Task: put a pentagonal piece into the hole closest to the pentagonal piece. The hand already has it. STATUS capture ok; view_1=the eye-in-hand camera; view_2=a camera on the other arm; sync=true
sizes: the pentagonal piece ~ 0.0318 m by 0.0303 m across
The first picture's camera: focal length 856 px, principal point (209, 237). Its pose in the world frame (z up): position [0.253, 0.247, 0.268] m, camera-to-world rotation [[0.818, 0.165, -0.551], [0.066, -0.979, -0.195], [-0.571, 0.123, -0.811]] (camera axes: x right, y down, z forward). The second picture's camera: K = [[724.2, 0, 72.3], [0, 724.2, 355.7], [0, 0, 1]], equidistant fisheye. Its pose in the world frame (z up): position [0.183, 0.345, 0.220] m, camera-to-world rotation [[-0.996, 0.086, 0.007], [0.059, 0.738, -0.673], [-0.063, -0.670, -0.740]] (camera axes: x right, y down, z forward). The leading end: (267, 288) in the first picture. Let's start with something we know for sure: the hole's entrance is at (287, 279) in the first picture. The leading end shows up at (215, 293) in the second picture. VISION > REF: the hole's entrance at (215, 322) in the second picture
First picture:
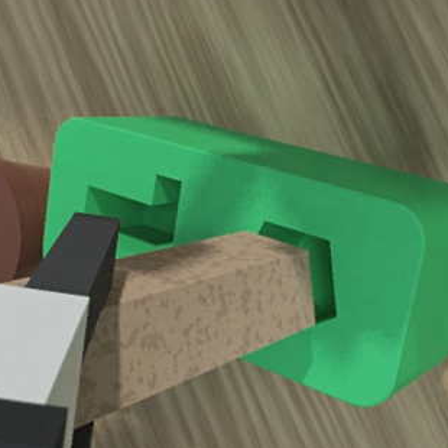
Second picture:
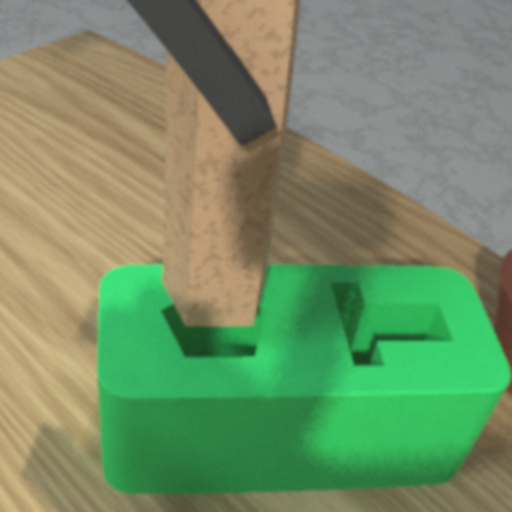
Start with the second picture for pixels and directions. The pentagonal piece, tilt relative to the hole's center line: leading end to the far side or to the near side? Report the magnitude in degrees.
far side, 0.1°
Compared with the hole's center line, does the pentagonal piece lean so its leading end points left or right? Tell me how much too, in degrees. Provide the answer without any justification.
0.0°
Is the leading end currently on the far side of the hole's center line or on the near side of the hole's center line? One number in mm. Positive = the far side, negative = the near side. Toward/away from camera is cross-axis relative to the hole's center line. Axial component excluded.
-0.2
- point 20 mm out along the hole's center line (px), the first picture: (249, 291)
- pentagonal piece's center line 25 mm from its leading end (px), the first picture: (215, 305)
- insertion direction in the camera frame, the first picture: [0.57, -0.12, 0.81]
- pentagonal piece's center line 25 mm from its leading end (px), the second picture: (221, 228)
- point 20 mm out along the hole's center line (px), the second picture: (220, 274)
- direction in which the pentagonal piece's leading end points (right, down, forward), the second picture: [0.06, 0.67, 0.74]
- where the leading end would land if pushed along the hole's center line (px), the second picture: (212, 322)
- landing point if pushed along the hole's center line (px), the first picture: (290, 280)
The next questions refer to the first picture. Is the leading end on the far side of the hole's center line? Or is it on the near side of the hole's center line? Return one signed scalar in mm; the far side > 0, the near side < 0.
-0.9
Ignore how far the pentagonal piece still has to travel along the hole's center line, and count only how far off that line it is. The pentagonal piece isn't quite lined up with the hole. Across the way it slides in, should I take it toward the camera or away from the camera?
away
